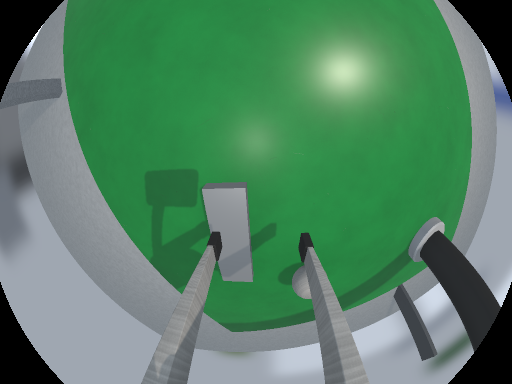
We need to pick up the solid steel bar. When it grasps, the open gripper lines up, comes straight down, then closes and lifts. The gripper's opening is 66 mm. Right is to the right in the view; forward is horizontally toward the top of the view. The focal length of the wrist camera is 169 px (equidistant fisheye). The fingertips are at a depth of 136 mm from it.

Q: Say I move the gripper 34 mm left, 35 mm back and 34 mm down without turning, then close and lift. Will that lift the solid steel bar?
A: Yes.

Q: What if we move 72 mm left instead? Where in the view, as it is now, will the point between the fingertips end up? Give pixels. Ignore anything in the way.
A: (180, 236)

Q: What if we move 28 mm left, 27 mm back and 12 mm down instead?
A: (231, 252)
